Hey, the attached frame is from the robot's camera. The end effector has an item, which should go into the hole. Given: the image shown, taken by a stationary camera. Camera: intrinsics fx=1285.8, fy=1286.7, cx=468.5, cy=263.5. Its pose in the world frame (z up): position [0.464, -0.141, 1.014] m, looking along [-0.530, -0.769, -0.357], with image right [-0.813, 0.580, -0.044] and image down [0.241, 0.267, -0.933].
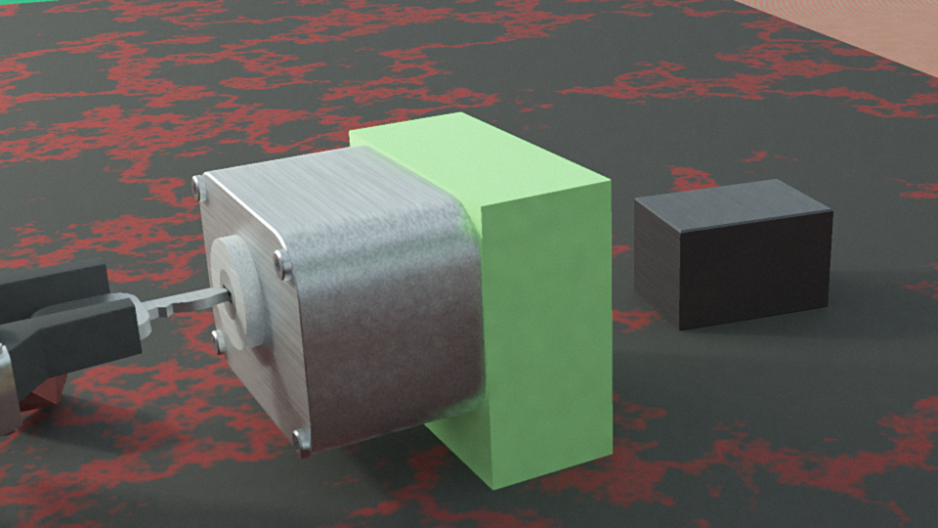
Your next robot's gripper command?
It's lined up and straight, so guide it straight in.
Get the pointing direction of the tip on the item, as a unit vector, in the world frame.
[-0.99, 0.15, 0.00]
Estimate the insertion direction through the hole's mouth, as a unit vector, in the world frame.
[-0.99, 0.15, 0.00]
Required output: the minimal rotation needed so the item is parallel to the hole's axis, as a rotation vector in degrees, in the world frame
[0, 0, 0]
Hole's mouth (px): (227, 294)
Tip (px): (227, 294)
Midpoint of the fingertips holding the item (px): (120, 303)
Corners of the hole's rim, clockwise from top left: (222, 283), (231, 293), (233, 305), (224, 295)
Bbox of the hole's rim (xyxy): [222, 283, 233, 305]
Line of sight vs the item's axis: 77 degrees
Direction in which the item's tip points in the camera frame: [0.89, -0.20, 0.41]
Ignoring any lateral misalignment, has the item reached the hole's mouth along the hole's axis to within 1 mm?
Yes
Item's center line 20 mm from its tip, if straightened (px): (143, 312)
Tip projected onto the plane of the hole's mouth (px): (227, 294)
